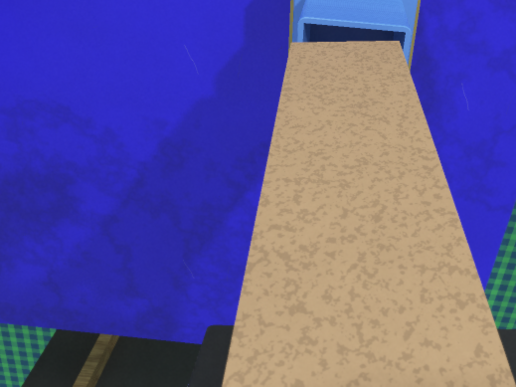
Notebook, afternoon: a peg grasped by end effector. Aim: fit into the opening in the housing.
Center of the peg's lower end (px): (345, 90)
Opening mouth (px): (350, 74)
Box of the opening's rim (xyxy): [298, 22, 405, 121]
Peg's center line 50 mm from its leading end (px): (349, 159)
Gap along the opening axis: 14.0 mm
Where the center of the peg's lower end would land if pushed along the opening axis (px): (346, 76)
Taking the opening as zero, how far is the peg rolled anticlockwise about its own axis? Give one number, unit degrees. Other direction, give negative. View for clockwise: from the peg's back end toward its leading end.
5.5
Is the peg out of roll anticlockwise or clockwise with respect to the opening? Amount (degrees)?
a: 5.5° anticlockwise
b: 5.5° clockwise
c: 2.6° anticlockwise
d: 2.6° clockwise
a
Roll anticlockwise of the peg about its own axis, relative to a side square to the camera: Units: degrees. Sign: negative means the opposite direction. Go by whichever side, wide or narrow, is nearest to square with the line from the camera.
-2.4
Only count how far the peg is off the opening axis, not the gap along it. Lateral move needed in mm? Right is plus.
1.6 mm
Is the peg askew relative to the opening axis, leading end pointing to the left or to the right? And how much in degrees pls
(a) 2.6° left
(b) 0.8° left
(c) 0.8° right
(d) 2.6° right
a
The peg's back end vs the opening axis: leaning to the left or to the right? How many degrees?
Right, 2.6°
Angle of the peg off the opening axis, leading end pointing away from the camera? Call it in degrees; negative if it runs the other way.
-0.5
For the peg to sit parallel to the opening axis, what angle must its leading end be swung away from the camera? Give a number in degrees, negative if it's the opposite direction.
0.5
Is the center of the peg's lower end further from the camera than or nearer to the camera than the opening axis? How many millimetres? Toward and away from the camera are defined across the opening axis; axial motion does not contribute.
Further, 0.9 mm
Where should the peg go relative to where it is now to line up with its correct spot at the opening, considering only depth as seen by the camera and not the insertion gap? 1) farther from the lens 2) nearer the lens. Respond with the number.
2
